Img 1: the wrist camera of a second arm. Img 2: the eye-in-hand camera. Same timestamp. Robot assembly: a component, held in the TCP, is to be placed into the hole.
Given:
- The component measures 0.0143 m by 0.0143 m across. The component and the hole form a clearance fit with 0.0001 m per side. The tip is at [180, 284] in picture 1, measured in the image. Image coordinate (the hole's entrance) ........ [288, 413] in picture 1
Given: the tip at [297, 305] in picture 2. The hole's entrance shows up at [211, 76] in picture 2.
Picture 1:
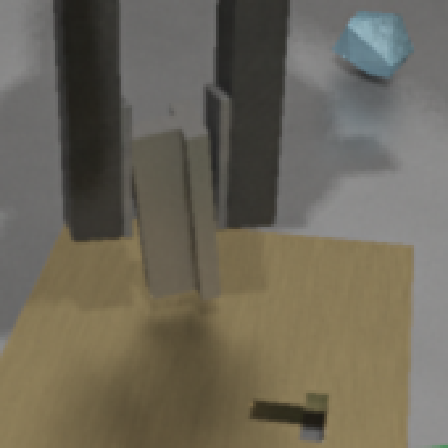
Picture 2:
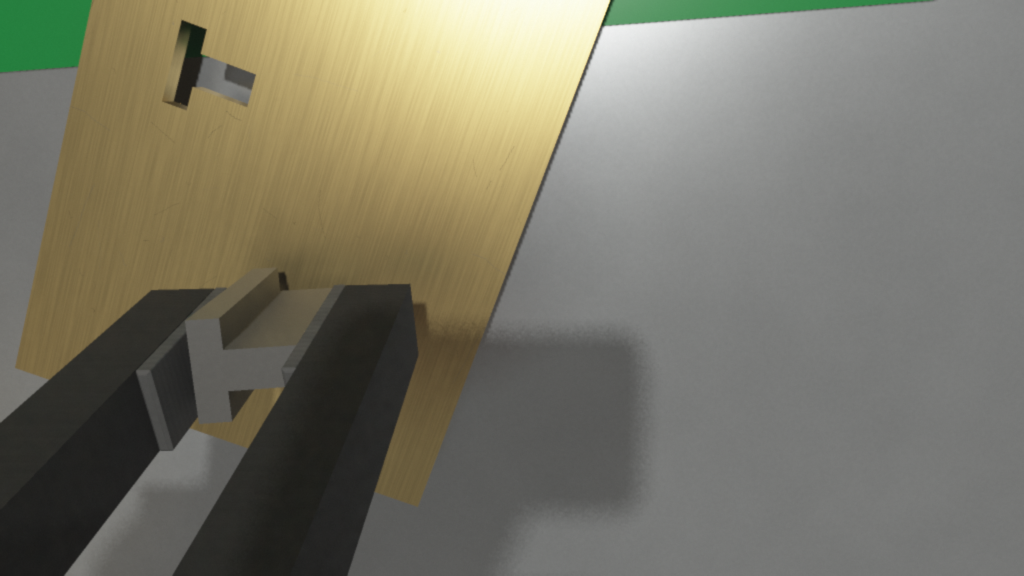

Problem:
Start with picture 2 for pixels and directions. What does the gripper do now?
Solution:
Tilt the component's rear end 8° away from the camera, pivoting on its tip. Turn it 23° clockwise, as seen from its rear end. Move the component 42.3 mm up in the image. Then guide it straight in.

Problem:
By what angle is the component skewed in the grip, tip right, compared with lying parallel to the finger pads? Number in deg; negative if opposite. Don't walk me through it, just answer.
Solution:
-9

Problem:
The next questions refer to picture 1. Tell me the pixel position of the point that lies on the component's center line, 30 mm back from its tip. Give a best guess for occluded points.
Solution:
[166, 159]

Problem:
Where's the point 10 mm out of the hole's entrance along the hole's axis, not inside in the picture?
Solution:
[294, 372]

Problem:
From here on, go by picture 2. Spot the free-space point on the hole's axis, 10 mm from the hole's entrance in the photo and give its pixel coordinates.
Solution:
[185, 74]

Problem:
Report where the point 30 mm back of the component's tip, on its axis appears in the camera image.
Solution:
[260, 353]

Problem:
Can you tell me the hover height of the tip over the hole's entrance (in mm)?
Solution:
4.9 mm

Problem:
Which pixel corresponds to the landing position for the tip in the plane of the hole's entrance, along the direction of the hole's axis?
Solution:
[305, 298]

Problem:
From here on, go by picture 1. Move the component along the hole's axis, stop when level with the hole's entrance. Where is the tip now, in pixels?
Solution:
[180, 303]

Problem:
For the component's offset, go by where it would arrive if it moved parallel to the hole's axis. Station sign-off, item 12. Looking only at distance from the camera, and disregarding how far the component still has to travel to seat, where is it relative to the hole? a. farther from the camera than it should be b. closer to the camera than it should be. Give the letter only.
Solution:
a

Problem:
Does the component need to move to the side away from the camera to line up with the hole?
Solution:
No
